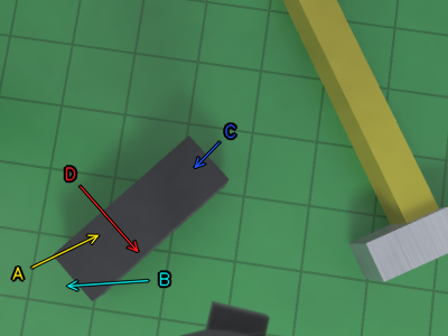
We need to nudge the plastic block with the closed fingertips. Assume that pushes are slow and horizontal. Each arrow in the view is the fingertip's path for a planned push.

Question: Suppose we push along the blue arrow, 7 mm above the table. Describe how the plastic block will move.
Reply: It slides along with almost no turn.
